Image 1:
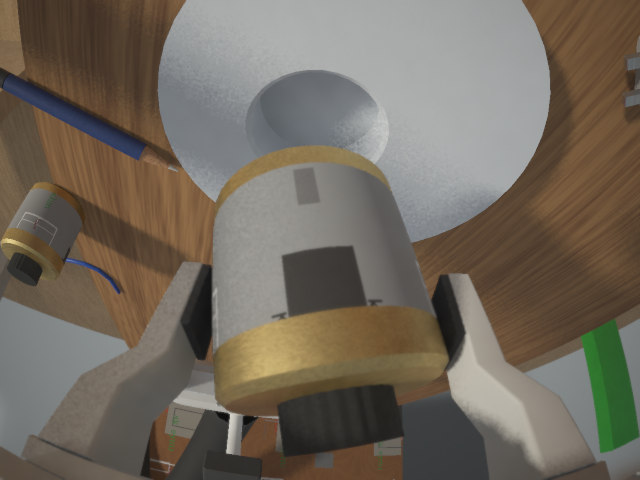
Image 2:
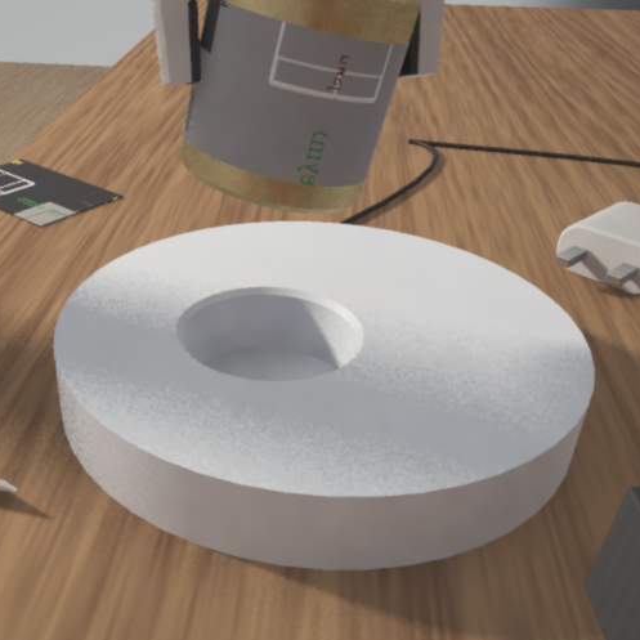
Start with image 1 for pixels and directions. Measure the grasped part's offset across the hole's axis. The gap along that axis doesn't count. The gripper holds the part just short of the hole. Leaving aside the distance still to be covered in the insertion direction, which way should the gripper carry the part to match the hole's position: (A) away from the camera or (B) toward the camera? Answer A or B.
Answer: A

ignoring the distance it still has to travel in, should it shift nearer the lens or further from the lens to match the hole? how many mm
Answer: further from the lens, 6.1 mm

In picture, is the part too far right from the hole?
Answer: No

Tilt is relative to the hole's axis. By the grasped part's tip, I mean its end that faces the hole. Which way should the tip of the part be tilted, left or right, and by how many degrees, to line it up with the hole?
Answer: Right, 12 degrees

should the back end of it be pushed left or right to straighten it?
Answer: left
